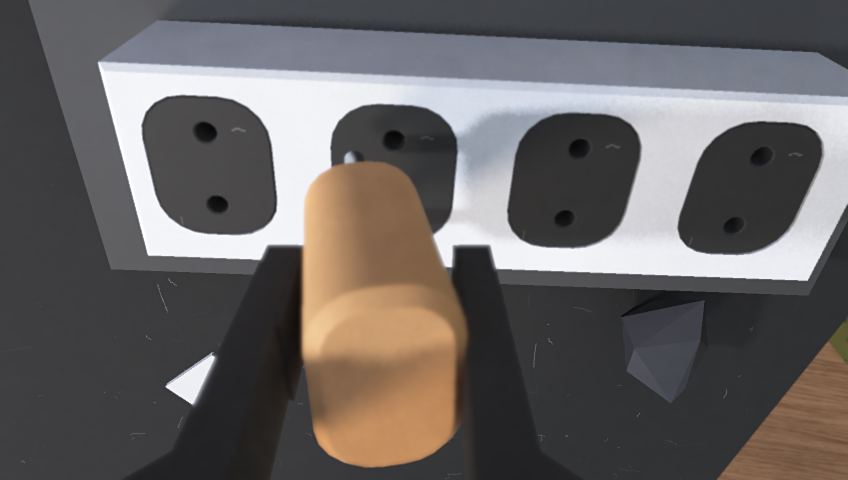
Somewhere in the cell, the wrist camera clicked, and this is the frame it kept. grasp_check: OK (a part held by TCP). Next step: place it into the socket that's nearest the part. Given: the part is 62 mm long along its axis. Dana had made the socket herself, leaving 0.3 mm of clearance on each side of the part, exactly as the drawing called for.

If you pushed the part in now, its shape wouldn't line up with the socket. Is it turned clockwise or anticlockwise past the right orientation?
It's turned anticlockwise past it.

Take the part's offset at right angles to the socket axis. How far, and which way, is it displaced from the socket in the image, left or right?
7.7 mm left

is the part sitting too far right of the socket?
no

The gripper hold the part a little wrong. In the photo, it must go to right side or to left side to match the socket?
Right side

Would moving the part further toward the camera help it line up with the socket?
Yes

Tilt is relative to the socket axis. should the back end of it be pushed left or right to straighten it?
left

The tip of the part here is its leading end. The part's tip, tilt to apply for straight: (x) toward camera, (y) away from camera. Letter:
x
